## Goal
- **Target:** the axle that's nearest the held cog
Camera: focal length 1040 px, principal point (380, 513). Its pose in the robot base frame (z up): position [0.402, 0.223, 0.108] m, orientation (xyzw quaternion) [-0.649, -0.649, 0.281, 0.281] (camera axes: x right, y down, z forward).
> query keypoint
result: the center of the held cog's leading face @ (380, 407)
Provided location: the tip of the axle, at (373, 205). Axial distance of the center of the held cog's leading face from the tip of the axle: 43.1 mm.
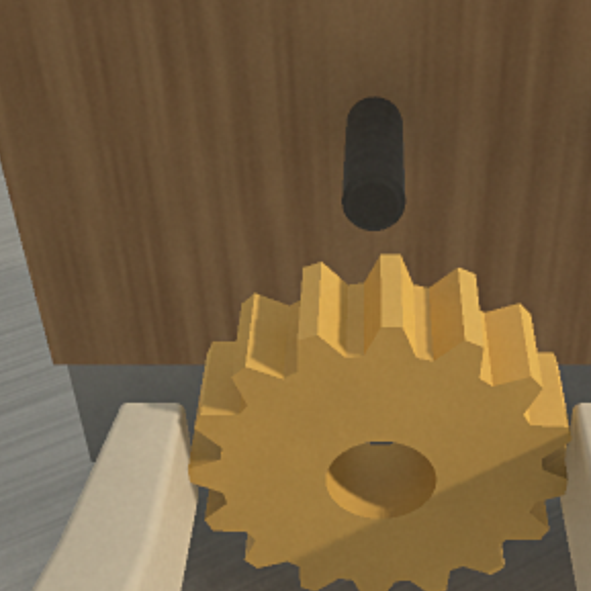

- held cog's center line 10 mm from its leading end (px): (381, 480)
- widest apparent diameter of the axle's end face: 48 px
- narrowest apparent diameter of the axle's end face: 44 px
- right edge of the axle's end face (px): (397, 205)
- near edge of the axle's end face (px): (373, 183)
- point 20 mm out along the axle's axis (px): (372, 286)
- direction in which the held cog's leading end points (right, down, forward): [0.00, -0.74, 0.68]
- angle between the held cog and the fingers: 3.0°
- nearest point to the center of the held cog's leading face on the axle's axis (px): (371, 409)
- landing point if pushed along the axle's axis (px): (380, 204)
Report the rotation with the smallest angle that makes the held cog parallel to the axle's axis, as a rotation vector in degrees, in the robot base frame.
[0, -4, 0]
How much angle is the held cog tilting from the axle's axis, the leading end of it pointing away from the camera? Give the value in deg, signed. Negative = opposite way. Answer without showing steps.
-4.4
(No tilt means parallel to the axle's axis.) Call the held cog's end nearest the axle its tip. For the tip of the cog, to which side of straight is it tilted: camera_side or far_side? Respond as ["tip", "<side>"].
["tip", "camera_side"]
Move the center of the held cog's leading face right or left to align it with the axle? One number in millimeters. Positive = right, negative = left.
-0.9
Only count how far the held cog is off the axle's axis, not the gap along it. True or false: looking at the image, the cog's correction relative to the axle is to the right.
False
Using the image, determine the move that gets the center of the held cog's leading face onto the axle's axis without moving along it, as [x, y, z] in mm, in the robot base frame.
[0.0, -0.9, -0.2]
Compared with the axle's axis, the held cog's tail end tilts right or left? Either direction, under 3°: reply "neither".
neither
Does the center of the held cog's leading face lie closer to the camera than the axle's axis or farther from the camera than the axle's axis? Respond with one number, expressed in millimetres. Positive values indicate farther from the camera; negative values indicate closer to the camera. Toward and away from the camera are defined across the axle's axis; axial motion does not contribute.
-0.2
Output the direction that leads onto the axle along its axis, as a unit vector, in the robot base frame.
[-1.00, 0.00, 0.00]
